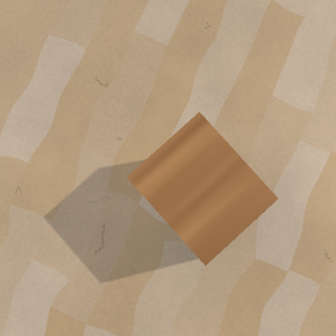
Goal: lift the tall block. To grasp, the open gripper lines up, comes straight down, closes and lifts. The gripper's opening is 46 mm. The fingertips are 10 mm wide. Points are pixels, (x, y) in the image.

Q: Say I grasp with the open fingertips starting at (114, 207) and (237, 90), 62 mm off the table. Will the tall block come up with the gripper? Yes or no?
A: Yes
